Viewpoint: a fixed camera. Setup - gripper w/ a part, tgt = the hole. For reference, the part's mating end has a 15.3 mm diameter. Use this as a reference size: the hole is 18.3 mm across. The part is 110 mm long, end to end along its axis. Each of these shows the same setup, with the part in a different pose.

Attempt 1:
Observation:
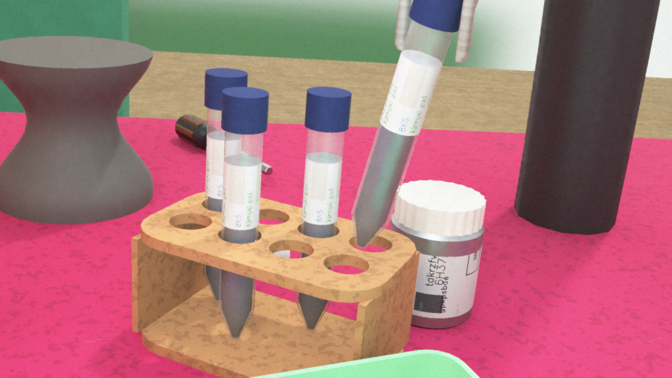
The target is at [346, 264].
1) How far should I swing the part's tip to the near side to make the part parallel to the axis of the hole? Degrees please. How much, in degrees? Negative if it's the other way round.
7
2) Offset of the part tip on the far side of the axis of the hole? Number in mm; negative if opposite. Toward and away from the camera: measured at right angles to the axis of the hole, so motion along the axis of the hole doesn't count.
8.4
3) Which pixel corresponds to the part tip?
[360, 246]
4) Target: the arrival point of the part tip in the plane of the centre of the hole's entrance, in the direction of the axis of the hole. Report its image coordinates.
[359, 256]
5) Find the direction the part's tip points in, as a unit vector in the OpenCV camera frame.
[-0.25, 0.85, 0.46]

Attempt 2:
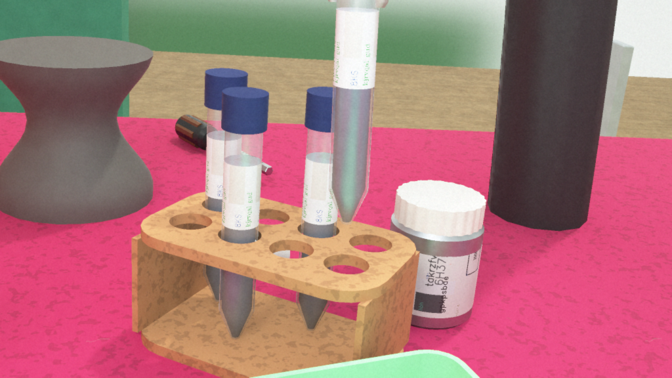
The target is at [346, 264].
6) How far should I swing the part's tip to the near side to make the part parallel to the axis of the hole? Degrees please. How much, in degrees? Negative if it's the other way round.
-1
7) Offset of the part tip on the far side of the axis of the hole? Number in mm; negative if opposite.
1.7
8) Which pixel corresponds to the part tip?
[346, 222]
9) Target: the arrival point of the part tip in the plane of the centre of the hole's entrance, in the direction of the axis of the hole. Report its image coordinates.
[343, 261]
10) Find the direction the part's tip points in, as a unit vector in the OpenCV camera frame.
[-0.04, 0.95, 0.32]

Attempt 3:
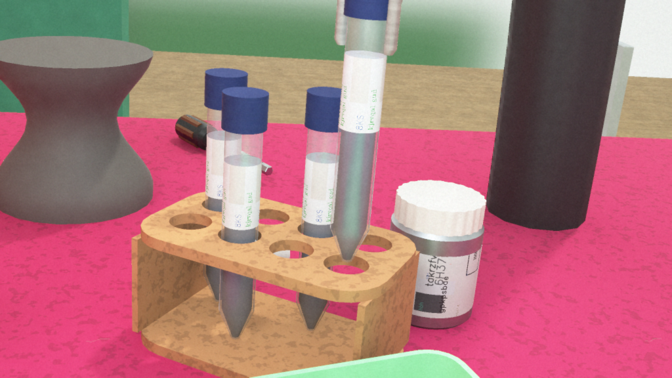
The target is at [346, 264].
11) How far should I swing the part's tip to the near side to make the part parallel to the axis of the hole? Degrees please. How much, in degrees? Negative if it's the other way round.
0
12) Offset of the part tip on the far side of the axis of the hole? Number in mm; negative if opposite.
0.0
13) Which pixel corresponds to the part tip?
[346, 260]
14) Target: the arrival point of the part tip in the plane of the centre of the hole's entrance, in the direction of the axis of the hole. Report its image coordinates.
[346, 264]
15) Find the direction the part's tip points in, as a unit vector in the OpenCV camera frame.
[-0.08, 0.94, 0.34]

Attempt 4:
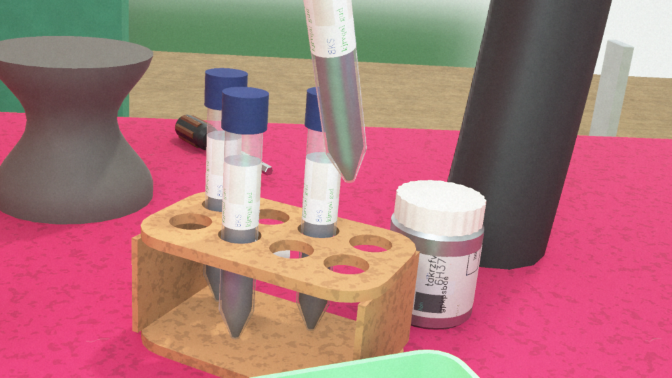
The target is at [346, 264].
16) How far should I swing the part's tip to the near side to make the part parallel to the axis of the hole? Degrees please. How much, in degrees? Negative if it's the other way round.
16
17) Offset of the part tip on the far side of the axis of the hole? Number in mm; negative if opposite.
-5.3
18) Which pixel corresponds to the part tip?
[349, 180]
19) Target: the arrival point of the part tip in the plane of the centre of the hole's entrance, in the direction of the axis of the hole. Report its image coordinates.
[341, 269]
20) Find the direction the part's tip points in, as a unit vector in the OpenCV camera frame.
[0.11, 0.81, 0.57]

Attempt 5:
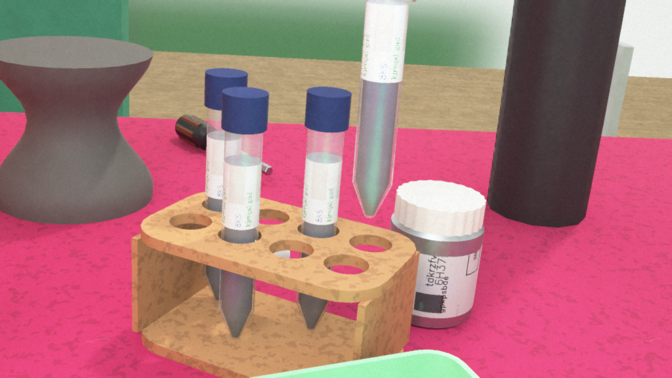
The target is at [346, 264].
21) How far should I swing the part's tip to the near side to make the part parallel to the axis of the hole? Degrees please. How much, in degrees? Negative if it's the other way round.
-1
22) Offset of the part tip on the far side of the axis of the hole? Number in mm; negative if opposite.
2.5
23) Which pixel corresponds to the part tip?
[369, 216]
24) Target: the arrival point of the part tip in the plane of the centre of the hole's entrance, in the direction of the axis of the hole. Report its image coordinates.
[364, 263]
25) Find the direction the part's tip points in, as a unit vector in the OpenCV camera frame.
[-0.07, 0.94, 0.33]

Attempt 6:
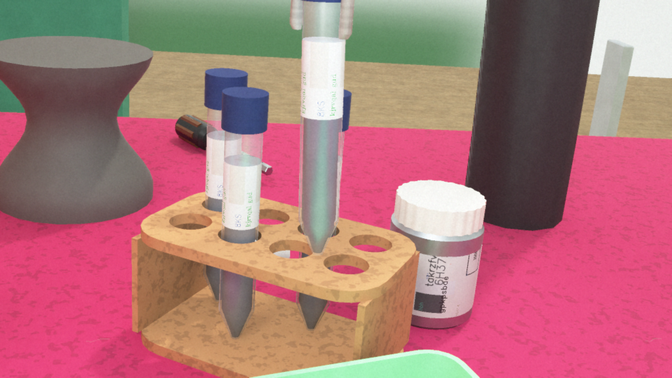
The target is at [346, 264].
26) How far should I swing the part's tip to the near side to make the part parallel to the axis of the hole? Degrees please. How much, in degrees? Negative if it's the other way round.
-2
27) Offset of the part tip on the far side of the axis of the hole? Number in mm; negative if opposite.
-6.8
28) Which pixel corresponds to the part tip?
[317, 253]
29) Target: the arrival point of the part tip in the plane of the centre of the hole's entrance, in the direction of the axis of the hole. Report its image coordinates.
[316, 269]
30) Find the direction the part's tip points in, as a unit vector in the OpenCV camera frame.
[-0.03, 0.95, 0.31]

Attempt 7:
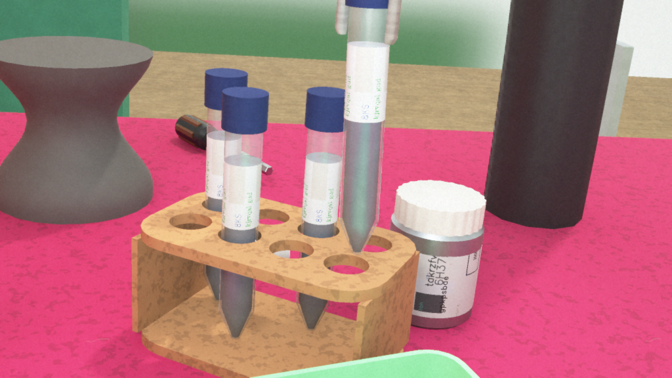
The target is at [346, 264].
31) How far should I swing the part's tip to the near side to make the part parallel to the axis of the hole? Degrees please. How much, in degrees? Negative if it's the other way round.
-1
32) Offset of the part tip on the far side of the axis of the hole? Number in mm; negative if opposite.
0.7
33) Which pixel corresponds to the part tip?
[356, 252]
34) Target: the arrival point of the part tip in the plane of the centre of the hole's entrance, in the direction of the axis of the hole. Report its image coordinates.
[355, 264]
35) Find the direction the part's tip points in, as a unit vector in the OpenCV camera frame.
[-0.04, 0.95, 0.32]

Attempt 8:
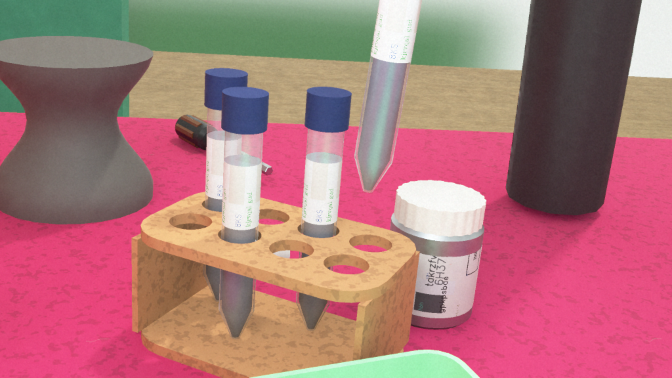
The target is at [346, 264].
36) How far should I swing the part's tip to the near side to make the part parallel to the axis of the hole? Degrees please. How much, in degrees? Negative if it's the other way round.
1
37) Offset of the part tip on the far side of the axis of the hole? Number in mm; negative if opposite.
14.7
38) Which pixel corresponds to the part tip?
[367, 190]
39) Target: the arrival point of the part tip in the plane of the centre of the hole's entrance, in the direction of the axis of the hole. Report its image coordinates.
[361, 250]
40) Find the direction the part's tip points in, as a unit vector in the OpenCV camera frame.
[-0.15, 0.92, 0.36]
